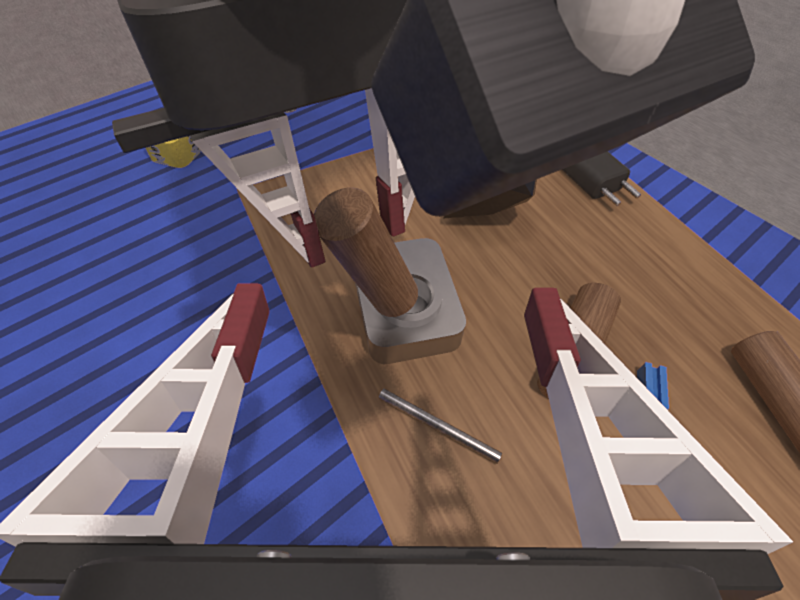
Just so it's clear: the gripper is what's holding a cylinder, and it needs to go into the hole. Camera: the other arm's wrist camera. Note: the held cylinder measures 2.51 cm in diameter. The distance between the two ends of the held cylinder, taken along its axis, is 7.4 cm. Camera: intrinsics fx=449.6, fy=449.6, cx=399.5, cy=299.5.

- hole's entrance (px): (409, 293)
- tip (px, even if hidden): (395, 296)
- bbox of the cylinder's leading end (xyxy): [375, 277, 416, 315]
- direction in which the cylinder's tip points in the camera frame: [0.28, 0.43, 0.86]
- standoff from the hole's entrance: 16.4 mm
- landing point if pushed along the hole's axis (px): (395, 313)
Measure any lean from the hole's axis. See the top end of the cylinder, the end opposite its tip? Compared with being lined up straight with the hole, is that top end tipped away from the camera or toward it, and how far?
Toward the camera, 9 degrees.
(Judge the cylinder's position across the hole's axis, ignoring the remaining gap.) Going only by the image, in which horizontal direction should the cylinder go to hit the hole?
Rightward
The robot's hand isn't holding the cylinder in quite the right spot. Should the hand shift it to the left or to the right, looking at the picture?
It should shift it to the right.
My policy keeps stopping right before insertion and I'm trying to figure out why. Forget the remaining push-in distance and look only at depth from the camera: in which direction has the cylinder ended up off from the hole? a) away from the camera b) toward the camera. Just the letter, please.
b
